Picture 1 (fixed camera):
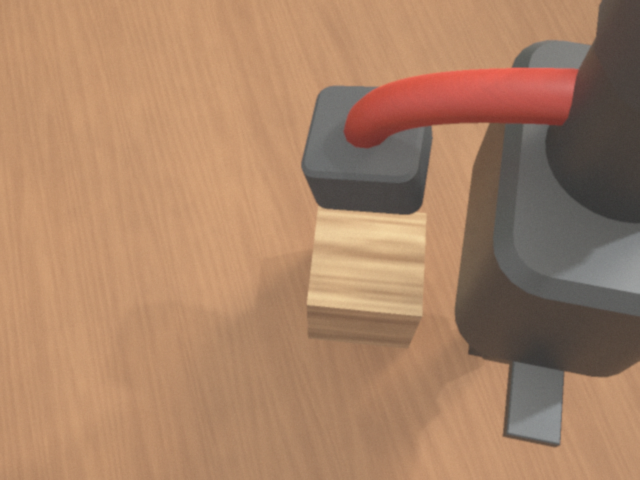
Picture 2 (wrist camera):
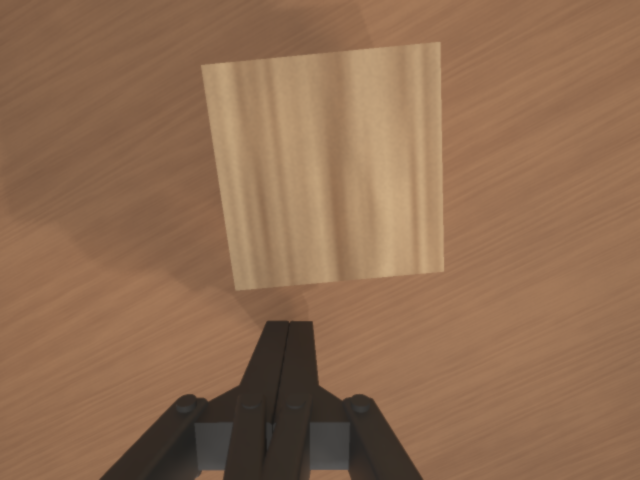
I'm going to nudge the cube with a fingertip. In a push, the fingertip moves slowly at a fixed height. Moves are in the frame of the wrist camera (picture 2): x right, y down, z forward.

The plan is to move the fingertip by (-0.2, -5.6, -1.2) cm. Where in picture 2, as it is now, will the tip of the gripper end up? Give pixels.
(281, 183)

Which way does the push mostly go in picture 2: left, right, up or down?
up

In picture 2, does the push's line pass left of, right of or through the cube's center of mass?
Left of it

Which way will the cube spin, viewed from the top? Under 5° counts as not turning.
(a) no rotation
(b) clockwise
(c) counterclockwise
b
